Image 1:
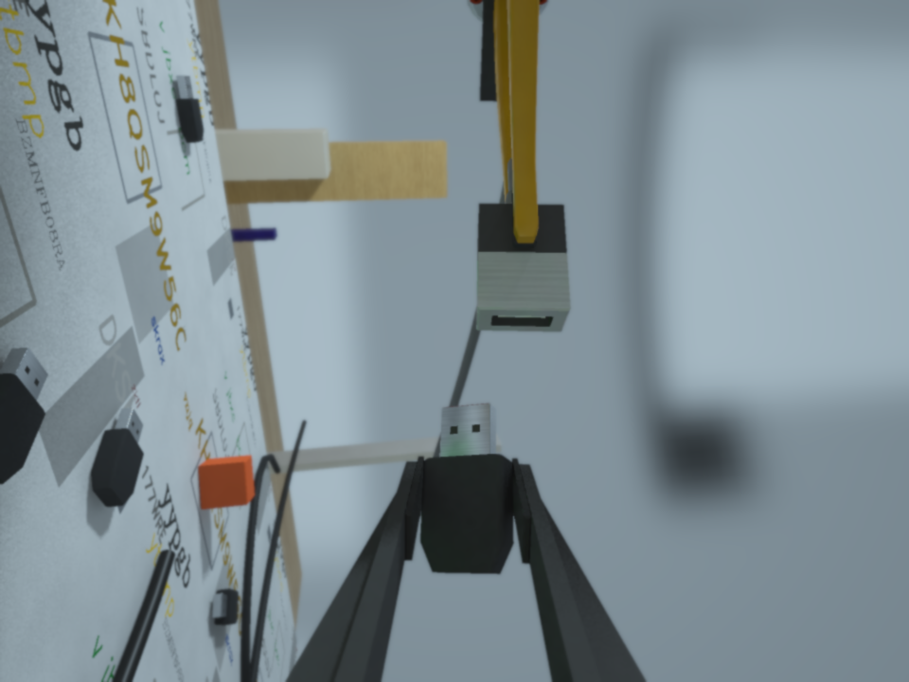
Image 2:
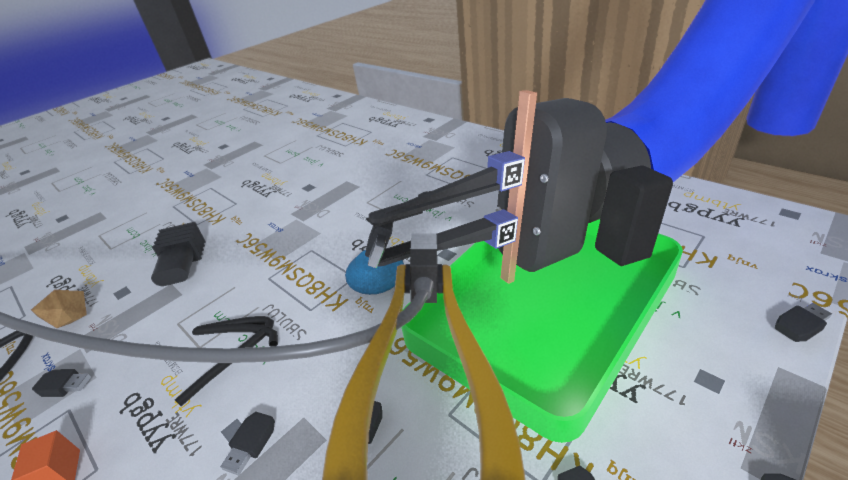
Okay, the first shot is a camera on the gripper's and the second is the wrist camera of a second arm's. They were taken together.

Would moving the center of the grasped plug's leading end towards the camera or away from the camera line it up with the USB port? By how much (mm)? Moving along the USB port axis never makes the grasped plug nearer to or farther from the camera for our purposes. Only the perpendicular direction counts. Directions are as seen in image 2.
towards, 12.6 mm
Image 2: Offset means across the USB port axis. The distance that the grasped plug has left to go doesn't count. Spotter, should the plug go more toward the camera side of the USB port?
Yes
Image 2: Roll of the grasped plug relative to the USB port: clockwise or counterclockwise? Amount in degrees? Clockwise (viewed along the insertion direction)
counterclockwise, 21 degrees
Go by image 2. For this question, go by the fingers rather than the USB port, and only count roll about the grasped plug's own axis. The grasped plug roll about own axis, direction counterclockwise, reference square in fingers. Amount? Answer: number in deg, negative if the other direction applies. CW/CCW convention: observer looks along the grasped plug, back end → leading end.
+21
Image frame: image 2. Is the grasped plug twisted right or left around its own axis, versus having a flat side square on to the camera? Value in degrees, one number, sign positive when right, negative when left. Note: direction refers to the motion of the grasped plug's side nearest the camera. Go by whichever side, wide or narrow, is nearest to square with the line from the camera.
+10
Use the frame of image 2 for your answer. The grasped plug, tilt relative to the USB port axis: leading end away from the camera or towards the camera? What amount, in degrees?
0 degrees
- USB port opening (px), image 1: (521, 321)
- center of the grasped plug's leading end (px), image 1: (468, 407)
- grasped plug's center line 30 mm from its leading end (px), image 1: (466, 544)
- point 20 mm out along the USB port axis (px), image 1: (524, 416)
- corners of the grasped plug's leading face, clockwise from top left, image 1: (441, 407), (490, 402), (496, 408), (448, 412)
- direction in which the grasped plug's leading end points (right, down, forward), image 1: [0.03, -0.91, 0.40]
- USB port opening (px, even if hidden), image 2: (423, 251)
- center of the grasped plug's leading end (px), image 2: (375, 257)
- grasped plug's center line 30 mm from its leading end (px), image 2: (381, 227)
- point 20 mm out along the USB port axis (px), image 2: (423, 229)
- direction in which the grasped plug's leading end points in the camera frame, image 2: [0.00, 0.50, -0.87]
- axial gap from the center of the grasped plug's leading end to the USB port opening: 11.5 mm
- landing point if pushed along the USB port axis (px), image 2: (373, 270)
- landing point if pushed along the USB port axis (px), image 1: (469, 361)
